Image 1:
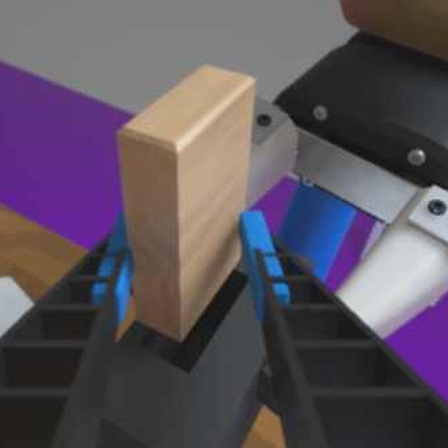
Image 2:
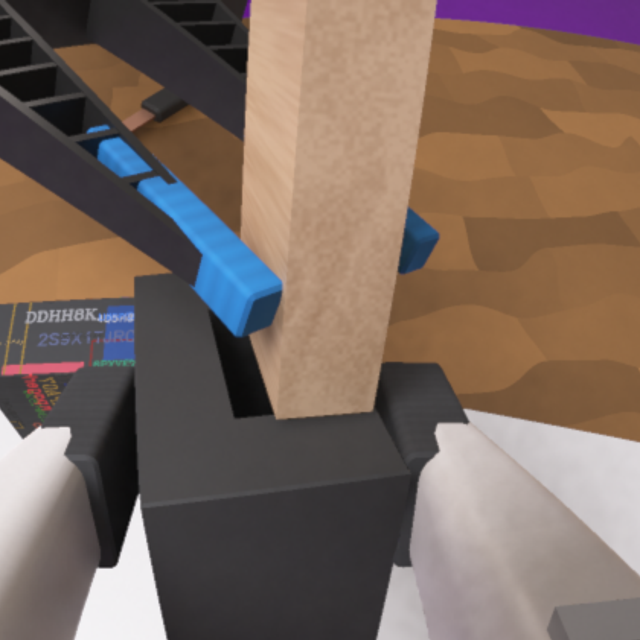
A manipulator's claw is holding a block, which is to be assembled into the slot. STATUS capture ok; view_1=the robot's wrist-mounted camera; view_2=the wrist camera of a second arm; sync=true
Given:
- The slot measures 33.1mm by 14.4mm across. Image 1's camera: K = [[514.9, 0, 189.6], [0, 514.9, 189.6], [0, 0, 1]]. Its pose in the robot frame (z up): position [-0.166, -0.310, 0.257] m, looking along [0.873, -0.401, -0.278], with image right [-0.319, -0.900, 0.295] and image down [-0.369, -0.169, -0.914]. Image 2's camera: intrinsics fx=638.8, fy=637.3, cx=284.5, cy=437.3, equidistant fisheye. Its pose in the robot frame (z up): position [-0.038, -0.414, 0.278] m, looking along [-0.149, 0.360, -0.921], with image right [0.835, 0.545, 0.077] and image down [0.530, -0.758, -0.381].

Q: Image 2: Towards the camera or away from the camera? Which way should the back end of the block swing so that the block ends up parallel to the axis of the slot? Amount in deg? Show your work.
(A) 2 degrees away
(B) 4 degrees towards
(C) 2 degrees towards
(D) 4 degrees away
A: Tip at (297, 355)
30 mm back along its center line: (314, 161)
If it were straight, that would be at (303, 159)
The difference has a component of 1.9 px towards the camera
At about 1.71 px/mm, that's 1.9 / 1.71 = 1.1 mm
Its back end leans asin(1.1 / 30) = 2° that way, so its tip points away from the camera
So: A
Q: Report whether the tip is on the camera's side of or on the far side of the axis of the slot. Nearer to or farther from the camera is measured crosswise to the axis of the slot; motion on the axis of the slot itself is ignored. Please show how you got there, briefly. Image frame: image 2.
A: Image 2: tip at (297, 355), slot at (265, 352)
Image 1: tip at (191, 289), slot at (198, 309)
Let g be the gap along the axis, d the offset away from image 2's camera, and s the offset to the right in image 2
s ≈ 5.0 mm
In image 2 it looks -0.5 mm out along the axis: 0.86 g + 0.5 d - 0.01 s = -0.5
In image 1 it looks 4.9 mm out along the axis: 0.58 g - 0.62 d + 0.53 s = 4.9
Solving: g = 1.0 mm, d = -2.7 mm
So: Camera's side
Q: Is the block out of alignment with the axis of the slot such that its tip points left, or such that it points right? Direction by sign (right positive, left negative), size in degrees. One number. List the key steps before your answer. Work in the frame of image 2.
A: Tip at (297, 355)
30 mm back along its center line: (314, 161)
If it were straight, that would be at (303, 159)
The difference has a component of 10.3 px right
At about 7.79 px/mm, that's 10.3 / 7.79 = 1.3 mm
Its back end leans asin(1.3 / 30) = 2° that way, so its tip points left
So: -2
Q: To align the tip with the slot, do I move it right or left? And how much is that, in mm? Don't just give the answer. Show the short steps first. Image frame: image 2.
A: Tip at (297, 355), slot at (265, 352)
Gap along the axis ≈ 1.0 mm
Pushed straight in, it lands at (297, 361)
Its miss has a component of 32.4 px right
Scale that way ≈ 6.54 px/mm
Offset = 32.4 / 6.54 = 5.0 mm
So: Left, 5.0 mm
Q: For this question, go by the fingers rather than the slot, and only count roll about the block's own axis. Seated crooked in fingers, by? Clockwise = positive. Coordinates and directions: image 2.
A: +31°
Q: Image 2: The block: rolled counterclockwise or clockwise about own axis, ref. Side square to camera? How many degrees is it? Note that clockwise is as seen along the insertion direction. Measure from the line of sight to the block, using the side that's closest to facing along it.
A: Counterclockwise, 16 degrees
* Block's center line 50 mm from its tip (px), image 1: (191, 127)
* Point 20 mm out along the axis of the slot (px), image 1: (199, 258)
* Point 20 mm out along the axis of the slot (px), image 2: (265, 230)
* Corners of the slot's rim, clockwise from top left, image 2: (207, 309), (288, 303), (339, 407), (234, 419)
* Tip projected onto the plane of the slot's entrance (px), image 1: (191, 292)
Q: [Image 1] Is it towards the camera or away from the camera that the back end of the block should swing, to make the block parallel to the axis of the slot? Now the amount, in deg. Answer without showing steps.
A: Towards, 3 degrees
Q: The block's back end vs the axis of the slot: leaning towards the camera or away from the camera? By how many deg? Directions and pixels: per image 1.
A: Away, 3 degrees
